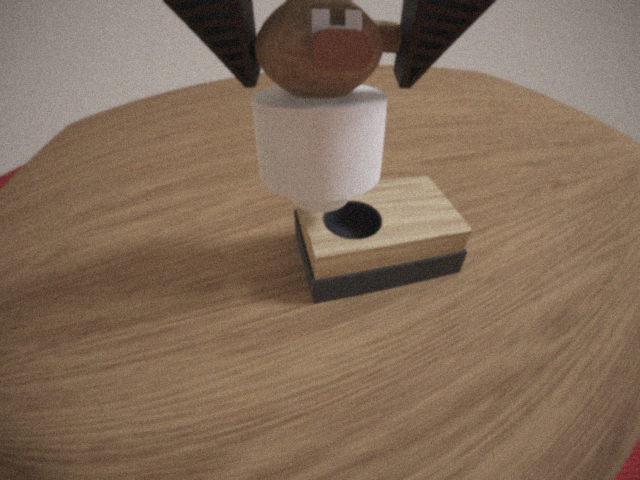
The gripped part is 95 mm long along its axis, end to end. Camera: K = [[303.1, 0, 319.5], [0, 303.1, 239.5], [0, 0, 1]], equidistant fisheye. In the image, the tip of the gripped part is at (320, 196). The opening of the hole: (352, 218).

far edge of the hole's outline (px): (352, 201)
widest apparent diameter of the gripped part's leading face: 56 px
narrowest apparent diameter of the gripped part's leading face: 29 px
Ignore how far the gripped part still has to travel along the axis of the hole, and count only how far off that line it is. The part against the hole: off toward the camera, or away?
toward the camera
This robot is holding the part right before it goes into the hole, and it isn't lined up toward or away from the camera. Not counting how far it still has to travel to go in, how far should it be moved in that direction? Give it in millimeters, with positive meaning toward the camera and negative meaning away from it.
-3 mm
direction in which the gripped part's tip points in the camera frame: [0.01, 0.77, 0.64]
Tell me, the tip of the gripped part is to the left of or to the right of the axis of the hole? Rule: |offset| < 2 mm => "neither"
left
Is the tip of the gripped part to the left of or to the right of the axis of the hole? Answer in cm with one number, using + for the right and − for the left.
-1.8
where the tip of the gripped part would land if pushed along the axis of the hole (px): (320, 220)
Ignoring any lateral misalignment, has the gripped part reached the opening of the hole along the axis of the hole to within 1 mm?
no
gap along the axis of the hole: 1.6 cm
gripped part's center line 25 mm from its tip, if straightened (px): (320, 153)
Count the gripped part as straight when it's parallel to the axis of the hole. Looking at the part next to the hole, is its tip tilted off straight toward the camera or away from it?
Its tip is tilted off toward the camera.
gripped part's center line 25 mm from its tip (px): (319, 151)
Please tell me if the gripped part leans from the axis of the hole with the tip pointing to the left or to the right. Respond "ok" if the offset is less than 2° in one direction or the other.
ok
